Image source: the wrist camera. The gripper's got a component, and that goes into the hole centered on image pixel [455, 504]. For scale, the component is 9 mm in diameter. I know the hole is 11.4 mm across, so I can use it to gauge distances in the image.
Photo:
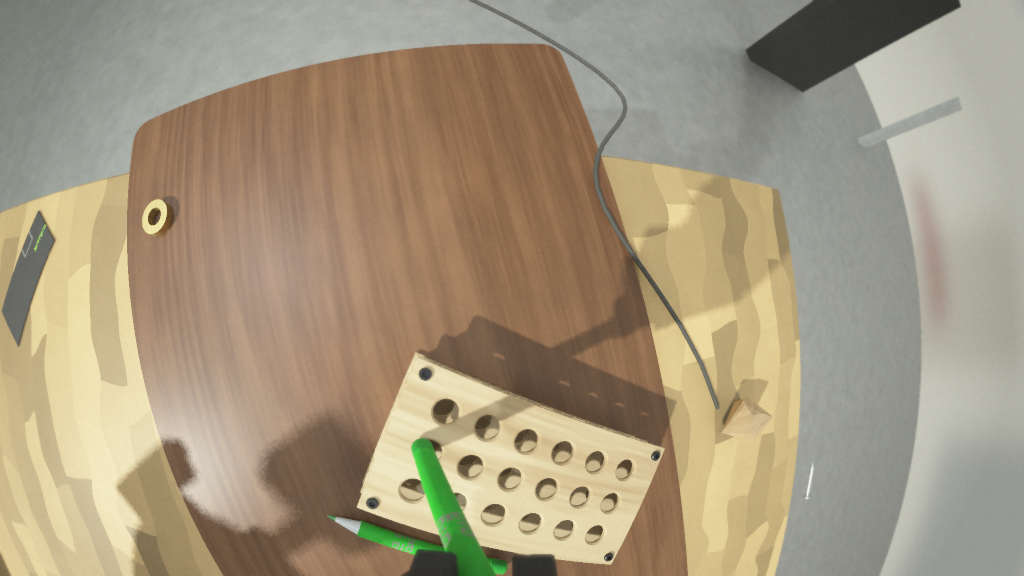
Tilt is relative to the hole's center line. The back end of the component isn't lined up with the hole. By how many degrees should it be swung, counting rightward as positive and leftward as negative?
-4°
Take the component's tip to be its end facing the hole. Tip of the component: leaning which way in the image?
Left
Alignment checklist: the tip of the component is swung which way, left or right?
left
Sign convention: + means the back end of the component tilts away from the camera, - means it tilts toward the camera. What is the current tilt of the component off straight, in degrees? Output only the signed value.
+8
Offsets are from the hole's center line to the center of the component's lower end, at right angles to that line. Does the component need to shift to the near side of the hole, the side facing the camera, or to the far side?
far
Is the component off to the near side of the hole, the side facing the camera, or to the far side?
near
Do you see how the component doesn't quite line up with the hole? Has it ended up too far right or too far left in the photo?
It's ended up too far left.
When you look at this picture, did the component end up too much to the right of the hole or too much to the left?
left
